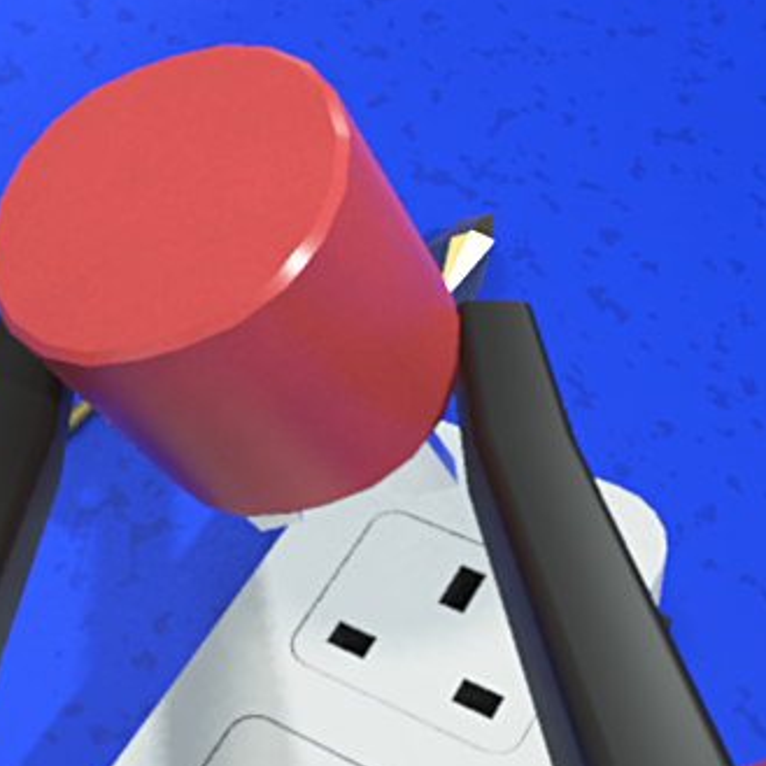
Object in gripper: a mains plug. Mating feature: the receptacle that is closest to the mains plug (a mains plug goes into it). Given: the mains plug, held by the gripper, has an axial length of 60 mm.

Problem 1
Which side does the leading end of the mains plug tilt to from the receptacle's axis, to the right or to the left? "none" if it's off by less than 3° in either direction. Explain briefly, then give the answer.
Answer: Leading end at [351, 436]
50 mm back along its center line: [196, 243]
If it were straight, that would be at [325, 150]
The difference has a component of 130.5 px to the left
At about 8.74 px/mm, that's 130.5 / 8.74 = 14.9 mm
Its back end leans asin(14.9 / 50) = 17° that way, so its leading end points to the right
Answer: right
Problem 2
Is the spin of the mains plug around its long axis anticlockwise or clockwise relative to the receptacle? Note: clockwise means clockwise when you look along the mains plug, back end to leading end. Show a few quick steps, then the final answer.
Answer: Across its leading end, its midline runs from [258, 458] to [449, 412]
Matched to the receptacle, that would run from [269, 410] to [441, 463]
So it's rolled about 31° anticlockwise
Answer: anticlockwise
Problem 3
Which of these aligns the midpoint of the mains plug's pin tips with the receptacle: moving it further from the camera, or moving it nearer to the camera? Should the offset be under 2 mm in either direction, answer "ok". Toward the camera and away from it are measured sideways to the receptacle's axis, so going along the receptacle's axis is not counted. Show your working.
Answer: Leading end at [351, 436], receptacle at [441, 623]
Gap along the axis ≈ 45.0 mm
Pushed straight in, it lands at [368, 620]
Its miss has a component of 5.1 px further from the camera
Scale that way ≈ 5.29 px/mm
Offset = 5.1 / 5.29 = 1.0 mm
Answer: ok
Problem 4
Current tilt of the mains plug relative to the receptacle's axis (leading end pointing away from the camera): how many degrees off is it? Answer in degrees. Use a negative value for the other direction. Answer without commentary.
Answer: 13
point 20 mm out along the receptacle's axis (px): [438, 547]
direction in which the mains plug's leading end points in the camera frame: [0.42, 0.49, 0.76]
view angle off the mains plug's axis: 34°
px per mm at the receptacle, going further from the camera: 5.3
